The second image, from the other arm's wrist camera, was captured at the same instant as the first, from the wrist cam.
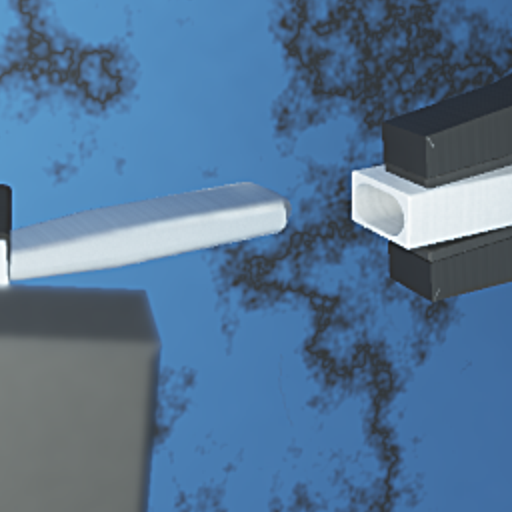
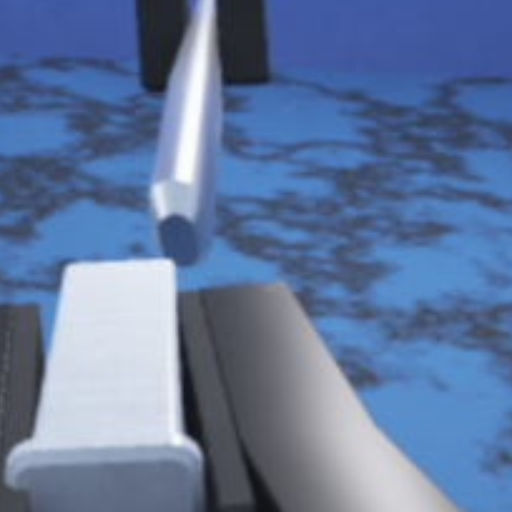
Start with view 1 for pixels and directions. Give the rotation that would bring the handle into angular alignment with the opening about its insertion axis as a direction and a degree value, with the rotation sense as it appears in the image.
anticlockwise 6.0 deg
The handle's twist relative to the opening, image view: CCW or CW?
CW
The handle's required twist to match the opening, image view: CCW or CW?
CCW
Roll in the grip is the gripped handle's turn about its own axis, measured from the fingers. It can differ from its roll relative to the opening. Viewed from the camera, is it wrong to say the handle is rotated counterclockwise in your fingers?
Yes
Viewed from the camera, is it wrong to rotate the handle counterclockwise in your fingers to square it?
No
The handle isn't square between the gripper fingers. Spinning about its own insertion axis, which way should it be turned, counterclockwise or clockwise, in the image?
counterclockwise
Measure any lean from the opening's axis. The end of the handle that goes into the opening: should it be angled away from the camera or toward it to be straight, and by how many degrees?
Toward the camera, 11.8°
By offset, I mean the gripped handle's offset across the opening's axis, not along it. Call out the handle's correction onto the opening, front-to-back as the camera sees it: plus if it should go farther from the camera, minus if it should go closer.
+3.5 mm
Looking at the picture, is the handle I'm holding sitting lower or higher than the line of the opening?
higher
